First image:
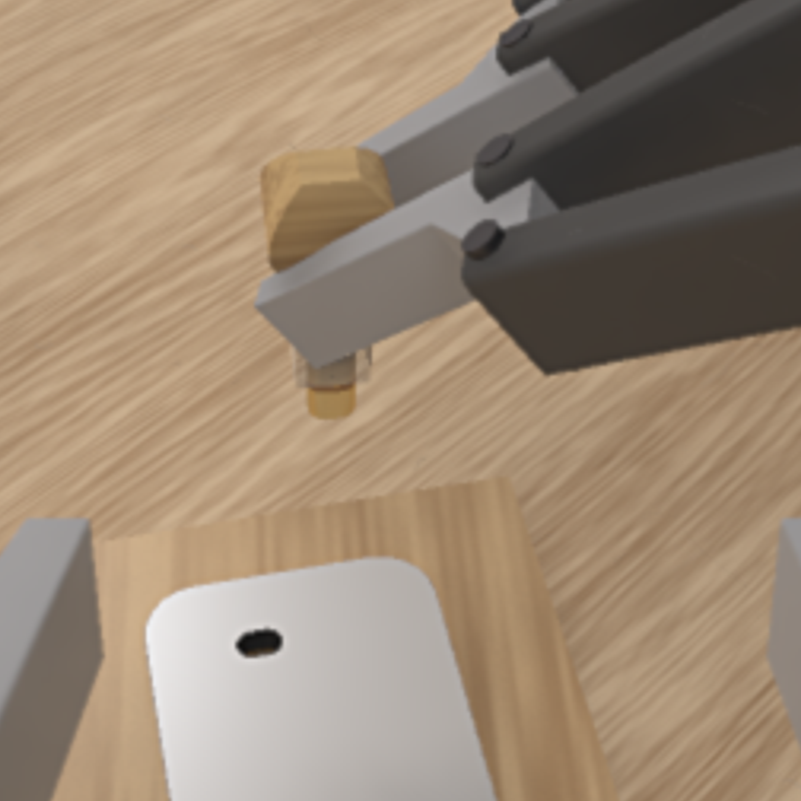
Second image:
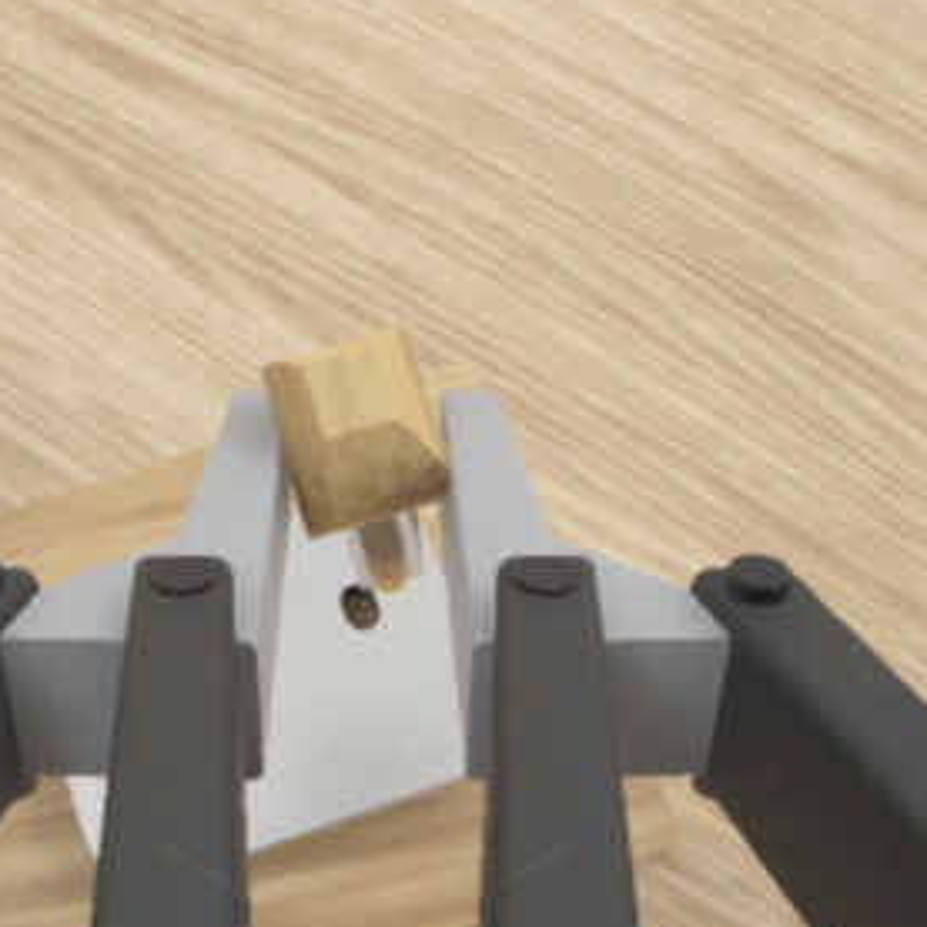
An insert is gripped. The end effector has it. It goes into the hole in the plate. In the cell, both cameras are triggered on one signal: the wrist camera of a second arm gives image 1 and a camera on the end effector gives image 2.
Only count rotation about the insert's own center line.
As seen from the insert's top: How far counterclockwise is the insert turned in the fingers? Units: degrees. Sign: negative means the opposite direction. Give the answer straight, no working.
16
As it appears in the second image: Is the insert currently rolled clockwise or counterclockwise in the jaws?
counterclockwise
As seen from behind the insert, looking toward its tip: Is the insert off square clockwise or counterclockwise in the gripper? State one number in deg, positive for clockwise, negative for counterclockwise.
-16
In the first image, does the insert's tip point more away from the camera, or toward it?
away
